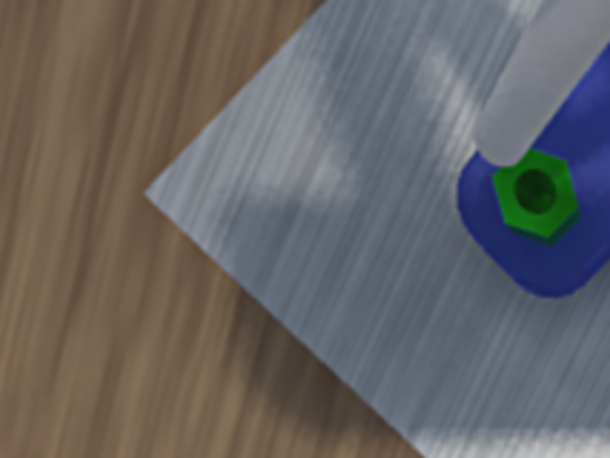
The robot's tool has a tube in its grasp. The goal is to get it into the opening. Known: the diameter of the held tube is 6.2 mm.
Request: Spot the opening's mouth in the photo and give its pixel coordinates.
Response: [535, 191]
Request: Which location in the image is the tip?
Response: [499, 139]
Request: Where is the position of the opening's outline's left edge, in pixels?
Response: [514, 191]
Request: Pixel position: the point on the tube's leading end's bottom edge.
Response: [501, 166]
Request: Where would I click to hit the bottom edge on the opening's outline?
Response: [537, 214]
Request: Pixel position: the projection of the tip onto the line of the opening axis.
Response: [504, 119]
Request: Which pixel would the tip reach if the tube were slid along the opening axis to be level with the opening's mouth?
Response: [531, 206]
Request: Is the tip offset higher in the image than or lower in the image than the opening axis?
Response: lower
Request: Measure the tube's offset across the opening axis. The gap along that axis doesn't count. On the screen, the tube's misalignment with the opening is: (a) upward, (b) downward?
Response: (b) downward
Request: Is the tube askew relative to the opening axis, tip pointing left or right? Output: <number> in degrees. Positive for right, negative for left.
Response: -18.6
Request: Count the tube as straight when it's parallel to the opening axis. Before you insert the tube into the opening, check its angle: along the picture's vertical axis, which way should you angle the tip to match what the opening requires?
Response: Up
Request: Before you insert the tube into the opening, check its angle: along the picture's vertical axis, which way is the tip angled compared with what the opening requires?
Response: Down
